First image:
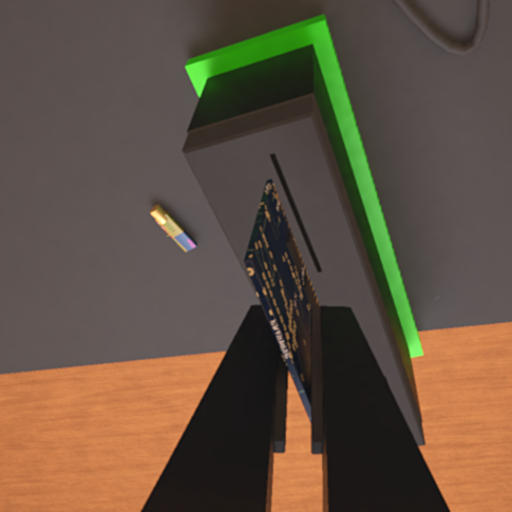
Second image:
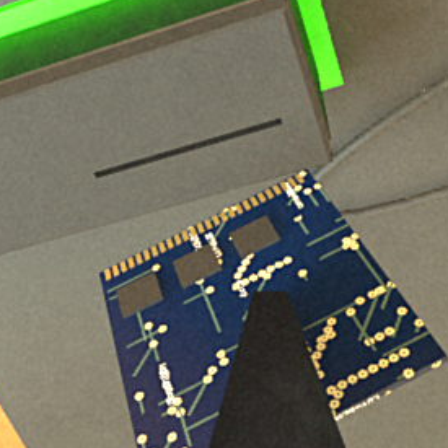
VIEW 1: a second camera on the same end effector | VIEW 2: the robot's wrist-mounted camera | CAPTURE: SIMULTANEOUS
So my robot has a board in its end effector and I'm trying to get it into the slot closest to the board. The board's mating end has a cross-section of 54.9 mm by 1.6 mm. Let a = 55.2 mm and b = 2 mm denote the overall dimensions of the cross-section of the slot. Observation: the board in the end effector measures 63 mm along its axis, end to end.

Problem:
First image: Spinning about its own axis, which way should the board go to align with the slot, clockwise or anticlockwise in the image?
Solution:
It should go clockwise.
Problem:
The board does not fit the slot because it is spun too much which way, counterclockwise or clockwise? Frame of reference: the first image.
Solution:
counterclockwise
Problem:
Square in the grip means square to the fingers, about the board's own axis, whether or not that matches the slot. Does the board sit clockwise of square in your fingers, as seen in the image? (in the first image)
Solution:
No
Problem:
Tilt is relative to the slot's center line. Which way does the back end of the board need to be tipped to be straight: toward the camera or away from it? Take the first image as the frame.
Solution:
The back end needs to be tipped away from the camera.
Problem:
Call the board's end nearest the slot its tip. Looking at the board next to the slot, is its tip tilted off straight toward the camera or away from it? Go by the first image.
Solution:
Its tip is tilted off away from the camera.
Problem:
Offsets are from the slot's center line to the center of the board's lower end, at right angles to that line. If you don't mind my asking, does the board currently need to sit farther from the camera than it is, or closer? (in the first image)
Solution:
farther
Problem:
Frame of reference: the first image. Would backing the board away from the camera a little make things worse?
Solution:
No
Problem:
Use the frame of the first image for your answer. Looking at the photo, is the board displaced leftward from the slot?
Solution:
No
